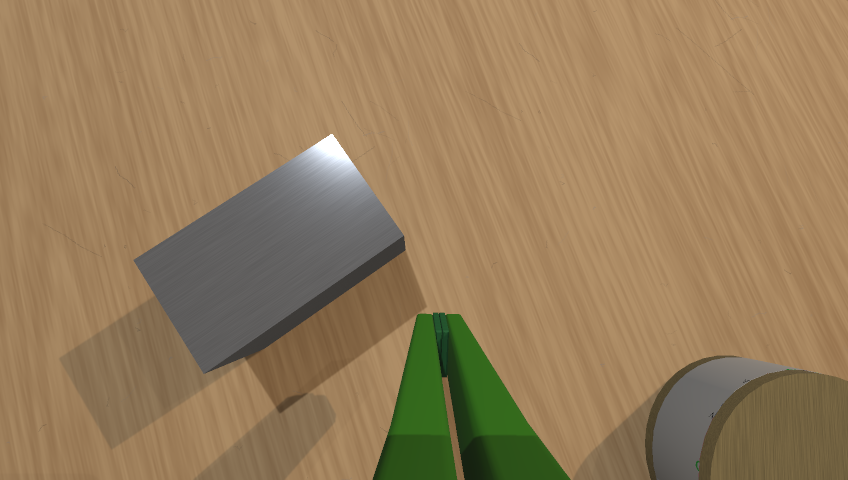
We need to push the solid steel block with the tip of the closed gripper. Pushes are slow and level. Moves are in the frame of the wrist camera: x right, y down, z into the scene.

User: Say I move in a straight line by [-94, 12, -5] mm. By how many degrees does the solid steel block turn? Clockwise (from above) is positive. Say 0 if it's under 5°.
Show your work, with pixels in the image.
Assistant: The push goes from [438, 333] to [158, 372].
In the image, it goes mostly left.
The center of mass is at [294, 254]. Projected to the push's height, it's at [277, 249].
The push's line passes below the center of mass.
Pushing left, below the center of mass, turns it clockwise.
Answer: 13
